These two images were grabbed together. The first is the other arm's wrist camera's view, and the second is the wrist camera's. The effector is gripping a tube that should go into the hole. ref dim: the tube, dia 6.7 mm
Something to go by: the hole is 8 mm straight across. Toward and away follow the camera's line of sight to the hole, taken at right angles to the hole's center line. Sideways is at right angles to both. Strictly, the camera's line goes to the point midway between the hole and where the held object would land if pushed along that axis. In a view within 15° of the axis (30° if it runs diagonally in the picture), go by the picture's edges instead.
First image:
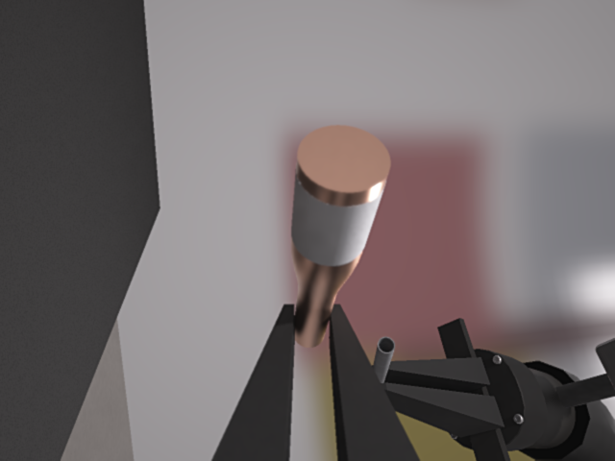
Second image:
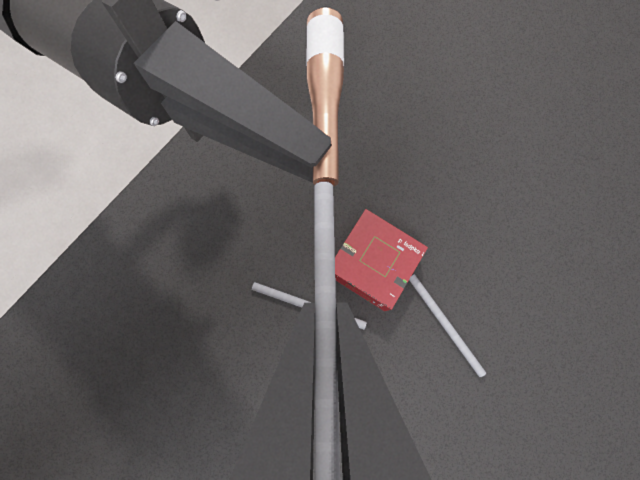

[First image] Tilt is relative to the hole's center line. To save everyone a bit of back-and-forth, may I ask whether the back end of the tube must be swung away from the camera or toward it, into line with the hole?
Toward
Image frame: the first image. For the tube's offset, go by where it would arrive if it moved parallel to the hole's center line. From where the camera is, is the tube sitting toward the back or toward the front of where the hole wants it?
back
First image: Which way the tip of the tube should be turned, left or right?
It should be turned to the right.
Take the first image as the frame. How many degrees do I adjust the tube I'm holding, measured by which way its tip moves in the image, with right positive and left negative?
7°
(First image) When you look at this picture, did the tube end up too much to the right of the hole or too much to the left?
right
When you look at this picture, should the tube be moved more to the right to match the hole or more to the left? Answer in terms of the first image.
left
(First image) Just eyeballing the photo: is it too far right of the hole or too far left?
It's too far right.
